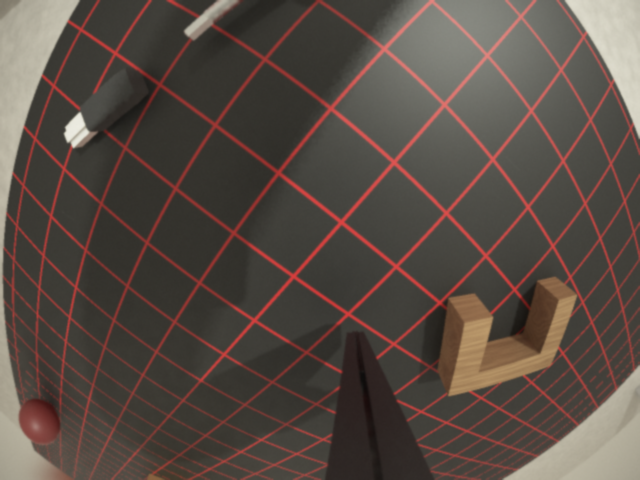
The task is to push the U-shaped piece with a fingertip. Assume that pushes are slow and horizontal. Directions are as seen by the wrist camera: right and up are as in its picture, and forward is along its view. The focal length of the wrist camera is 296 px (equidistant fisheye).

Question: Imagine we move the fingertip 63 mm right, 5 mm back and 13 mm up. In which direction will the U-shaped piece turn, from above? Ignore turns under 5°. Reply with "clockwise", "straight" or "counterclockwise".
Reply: clockwise

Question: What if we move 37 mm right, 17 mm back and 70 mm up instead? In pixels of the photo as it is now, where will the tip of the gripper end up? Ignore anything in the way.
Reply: (452, 178)
